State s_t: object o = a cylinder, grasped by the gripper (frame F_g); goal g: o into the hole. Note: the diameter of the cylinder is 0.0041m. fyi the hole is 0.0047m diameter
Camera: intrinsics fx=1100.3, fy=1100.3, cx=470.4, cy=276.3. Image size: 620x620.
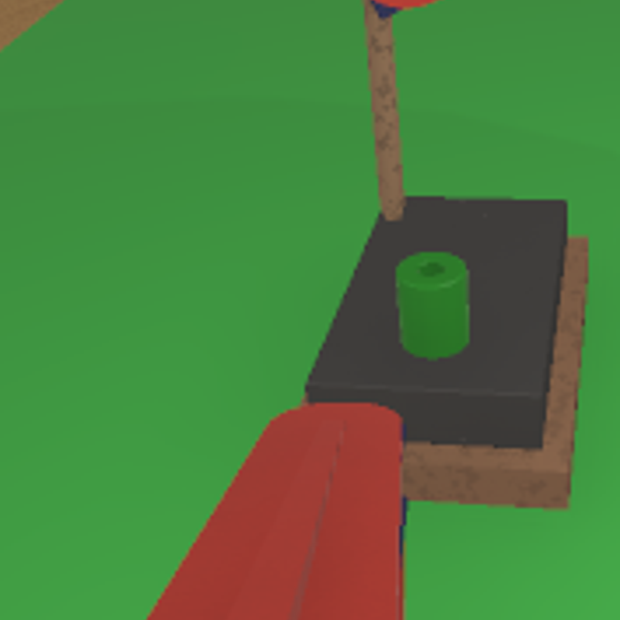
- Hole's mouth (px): (430, 268)
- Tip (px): (393, 217)
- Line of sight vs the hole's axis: 59 degrees
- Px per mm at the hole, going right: 5.8
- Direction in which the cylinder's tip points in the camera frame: [0.03, 0.87, 0.49]
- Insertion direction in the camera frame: [0.04, 0.85, 0.52]
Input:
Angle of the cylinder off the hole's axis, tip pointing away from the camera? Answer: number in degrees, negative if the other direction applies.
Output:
-2
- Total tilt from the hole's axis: 2 degrees
